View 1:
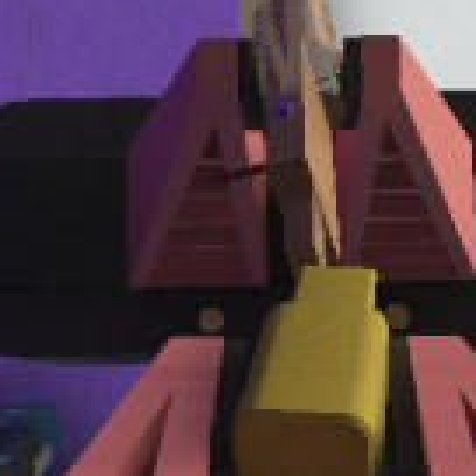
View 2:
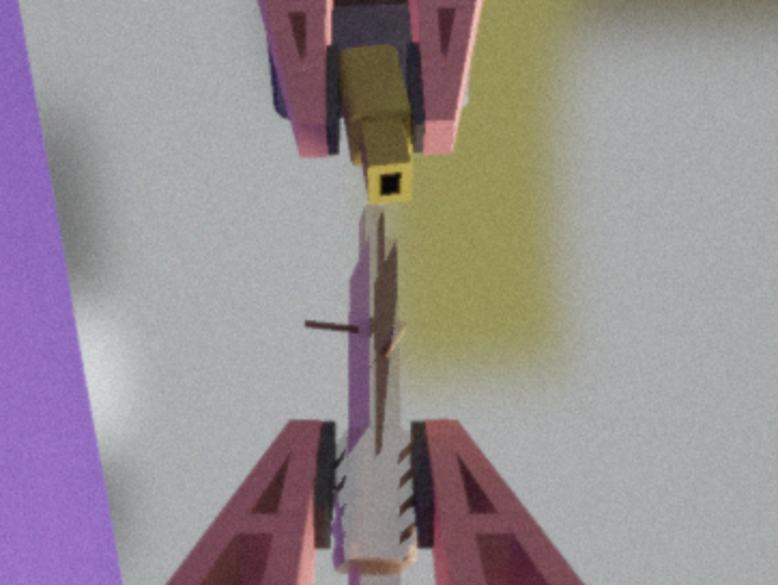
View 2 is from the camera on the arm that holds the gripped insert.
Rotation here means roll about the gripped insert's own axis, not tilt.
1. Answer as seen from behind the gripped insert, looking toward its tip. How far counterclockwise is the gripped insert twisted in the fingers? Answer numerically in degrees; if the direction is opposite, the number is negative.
-15
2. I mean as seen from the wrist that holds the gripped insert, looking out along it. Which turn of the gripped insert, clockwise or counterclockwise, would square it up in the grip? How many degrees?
15 deg counterclockwise
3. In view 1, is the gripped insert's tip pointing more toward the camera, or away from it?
toward
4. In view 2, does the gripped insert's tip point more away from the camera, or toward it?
away
